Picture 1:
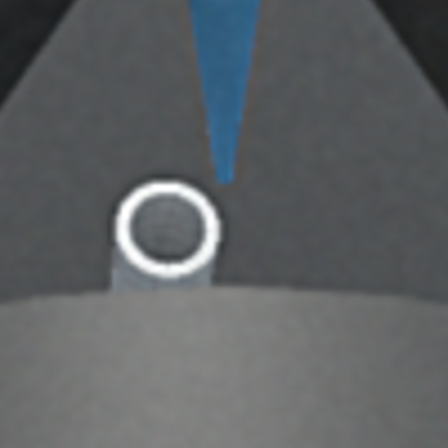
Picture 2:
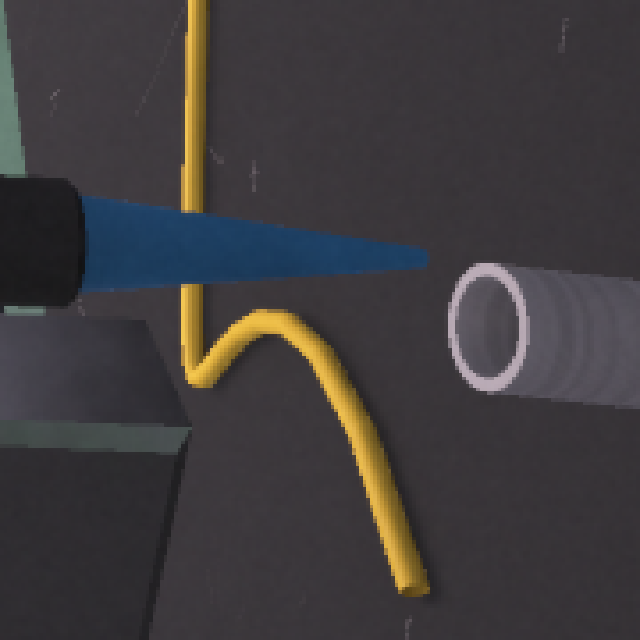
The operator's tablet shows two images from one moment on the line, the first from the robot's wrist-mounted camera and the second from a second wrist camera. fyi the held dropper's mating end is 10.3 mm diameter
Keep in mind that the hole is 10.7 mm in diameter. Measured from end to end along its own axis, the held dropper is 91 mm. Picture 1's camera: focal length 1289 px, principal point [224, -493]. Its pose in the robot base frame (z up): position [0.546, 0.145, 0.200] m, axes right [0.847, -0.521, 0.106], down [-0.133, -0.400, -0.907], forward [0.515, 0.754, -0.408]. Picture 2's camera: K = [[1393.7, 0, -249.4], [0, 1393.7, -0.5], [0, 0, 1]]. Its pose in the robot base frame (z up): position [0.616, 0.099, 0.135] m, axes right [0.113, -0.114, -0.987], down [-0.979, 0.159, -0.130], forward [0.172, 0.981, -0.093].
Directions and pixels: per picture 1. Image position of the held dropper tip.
[224, 178]
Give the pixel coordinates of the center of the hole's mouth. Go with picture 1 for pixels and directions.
[167, 227]
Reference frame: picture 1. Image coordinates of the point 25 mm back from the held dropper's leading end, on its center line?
[224, 32]
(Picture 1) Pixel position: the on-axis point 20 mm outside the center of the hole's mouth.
[181, 121]
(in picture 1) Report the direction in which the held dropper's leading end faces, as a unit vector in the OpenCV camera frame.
[0.00, 0.93, 0.38]
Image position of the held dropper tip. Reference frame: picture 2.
[423, 258]
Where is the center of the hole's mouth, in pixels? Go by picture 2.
[486, 326]
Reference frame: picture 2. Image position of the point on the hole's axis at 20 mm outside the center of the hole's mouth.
[307, 306]
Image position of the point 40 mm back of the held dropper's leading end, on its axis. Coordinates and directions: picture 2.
[43, 241]
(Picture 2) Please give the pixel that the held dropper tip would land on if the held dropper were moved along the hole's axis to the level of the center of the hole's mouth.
[502, 267]
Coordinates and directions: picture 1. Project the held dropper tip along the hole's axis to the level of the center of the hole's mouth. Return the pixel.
[217, 223]
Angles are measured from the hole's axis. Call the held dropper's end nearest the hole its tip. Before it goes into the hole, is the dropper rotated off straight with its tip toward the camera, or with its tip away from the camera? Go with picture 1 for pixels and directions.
It's rotated with its tip toward the camera.
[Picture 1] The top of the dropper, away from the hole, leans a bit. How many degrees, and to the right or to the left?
6° to the left
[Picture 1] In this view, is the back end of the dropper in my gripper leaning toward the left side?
Yes
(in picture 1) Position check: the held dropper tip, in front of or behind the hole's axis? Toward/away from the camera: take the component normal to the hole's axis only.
Behind
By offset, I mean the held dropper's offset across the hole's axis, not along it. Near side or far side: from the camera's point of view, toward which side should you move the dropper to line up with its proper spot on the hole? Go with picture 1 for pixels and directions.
Near side
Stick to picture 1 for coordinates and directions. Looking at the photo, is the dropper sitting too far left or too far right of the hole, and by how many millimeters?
Too far right, 6.5 mm
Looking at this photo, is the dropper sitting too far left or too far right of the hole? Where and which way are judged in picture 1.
It's sitting too far right.
